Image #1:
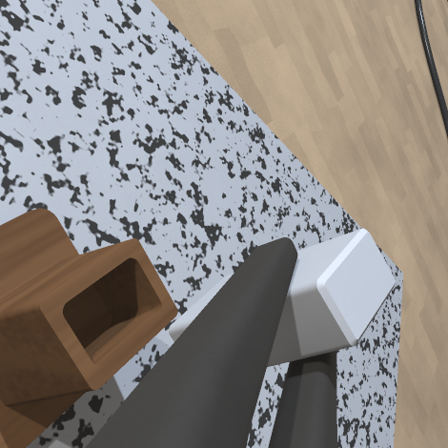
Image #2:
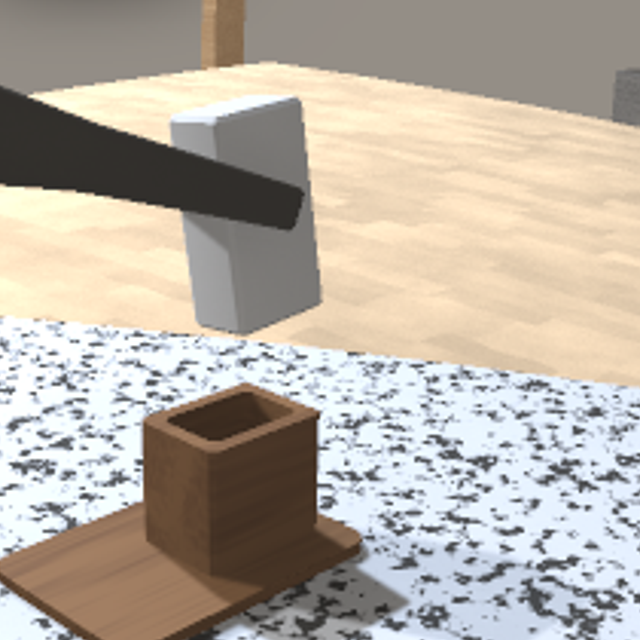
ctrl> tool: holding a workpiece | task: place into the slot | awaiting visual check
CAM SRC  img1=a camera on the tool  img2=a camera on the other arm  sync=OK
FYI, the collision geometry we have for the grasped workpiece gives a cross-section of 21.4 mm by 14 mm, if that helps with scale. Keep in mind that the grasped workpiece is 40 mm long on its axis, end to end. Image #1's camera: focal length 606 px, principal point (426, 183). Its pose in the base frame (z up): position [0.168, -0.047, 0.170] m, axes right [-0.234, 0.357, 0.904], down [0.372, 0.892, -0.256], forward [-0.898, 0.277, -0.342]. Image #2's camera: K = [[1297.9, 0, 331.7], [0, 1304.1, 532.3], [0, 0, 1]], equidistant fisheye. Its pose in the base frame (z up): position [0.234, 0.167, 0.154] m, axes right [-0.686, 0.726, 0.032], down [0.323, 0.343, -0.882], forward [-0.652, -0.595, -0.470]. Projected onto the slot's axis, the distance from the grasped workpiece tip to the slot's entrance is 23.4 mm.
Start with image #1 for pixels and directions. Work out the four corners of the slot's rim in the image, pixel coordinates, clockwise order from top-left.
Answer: (58, 308), (133, 254), (165, 309), (97, 370)

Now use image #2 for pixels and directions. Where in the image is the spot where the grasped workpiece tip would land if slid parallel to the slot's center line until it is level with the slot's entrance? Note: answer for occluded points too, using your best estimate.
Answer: (259, 430)

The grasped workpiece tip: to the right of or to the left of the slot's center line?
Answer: Right

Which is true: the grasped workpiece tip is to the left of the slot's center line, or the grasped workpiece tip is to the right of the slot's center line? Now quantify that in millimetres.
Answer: 5.5 mm right

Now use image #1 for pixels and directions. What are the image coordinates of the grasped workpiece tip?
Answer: (214, 326)

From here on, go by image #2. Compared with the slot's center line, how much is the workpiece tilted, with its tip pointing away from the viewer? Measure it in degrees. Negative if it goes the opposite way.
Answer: -0.8

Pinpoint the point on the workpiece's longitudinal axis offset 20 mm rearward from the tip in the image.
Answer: (247, 212)

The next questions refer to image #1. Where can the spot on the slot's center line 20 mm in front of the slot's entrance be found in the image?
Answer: (185, 291)

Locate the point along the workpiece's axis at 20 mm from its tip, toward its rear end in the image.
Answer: (283, 306)

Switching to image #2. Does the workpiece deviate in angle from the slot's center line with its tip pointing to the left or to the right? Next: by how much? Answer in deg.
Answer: 7.2° right

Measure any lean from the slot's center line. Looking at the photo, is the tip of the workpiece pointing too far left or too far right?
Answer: It's pointing too far right.

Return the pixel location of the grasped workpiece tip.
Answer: (260, 315)

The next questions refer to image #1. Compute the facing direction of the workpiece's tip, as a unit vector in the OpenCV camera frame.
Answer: [-0.84, 0.31, 0.44]

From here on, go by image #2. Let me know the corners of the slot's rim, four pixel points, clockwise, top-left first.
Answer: (161, 419), (246, 390), (299, 411), (214, 443)

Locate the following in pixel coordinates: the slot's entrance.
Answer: (230, 415)

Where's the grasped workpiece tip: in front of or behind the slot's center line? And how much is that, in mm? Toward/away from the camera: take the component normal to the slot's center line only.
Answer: 7.3 mm in front

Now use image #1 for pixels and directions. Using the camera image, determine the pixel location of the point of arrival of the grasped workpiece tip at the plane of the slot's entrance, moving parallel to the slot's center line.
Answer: (133, 344)

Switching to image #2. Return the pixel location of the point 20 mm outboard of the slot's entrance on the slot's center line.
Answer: (231, 320)

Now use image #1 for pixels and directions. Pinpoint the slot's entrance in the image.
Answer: (116, 308)

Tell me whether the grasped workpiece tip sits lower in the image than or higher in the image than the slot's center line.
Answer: Lower

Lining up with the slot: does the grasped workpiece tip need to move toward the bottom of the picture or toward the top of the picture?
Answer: Up

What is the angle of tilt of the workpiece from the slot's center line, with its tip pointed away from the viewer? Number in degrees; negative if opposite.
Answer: +6.6
